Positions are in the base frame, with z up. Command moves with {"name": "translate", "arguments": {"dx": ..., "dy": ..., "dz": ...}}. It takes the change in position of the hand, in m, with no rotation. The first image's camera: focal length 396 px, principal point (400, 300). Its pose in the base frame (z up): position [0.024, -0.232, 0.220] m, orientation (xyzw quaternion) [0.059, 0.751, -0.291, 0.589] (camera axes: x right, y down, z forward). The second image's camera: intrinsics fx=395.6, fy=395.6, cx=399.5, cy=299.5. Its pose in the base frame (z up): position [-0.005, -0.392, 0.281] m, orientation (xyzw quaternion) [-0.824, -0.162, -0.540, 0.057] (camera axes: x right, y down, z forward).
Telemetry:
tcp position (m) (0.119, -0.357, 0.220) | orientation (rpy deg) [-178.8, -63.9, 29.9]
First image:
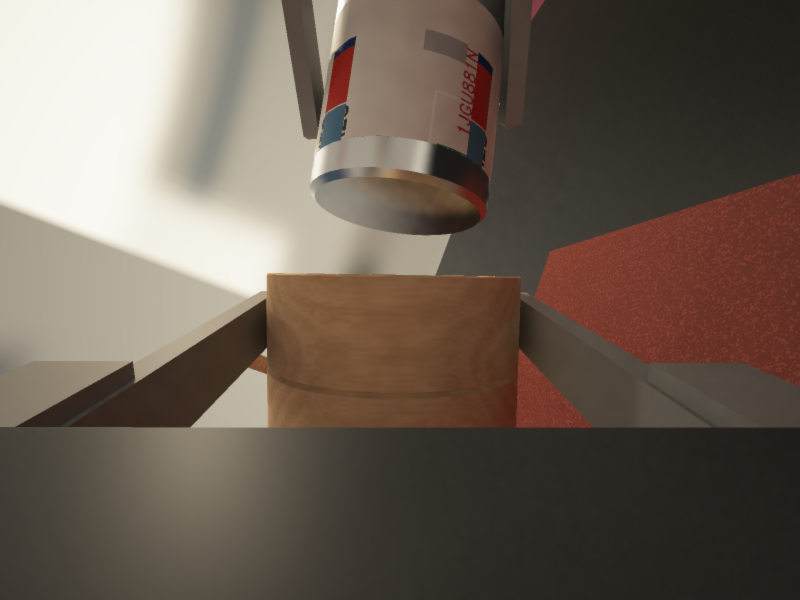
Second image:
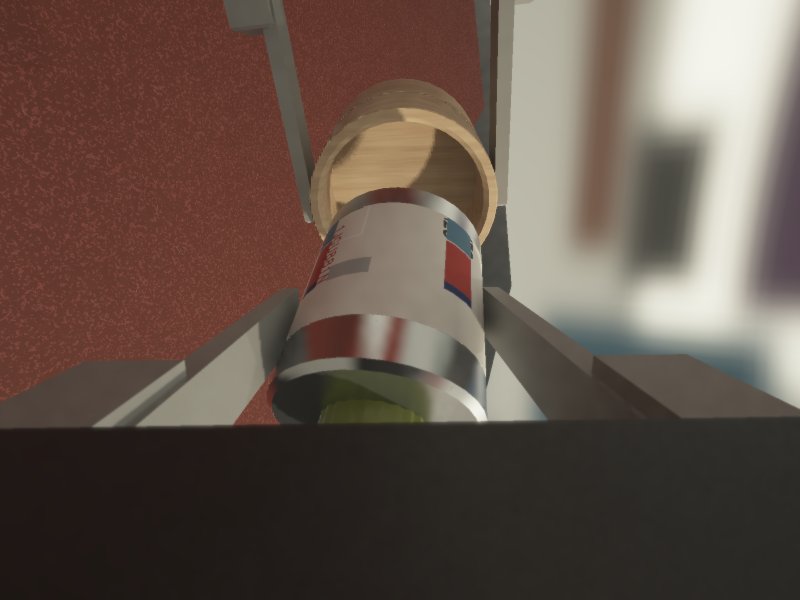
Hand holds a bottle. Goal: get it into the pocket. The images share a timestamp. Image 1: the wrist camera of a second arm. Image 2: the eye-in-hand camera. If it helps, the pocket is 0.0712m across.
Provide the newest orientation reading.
[-178.8, -63.9, 29.9]

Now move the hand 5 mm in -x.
{"name": "translate", "arguments": {"dx": -0.005, "dy": 0.000, "dz": 0.000}}

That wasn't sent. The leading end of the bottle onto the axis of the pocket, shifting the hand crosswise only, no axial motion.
{"name": "translate", "arguments": {"dx": -0.007, "dy": 0.005, "dz": 0.001}}
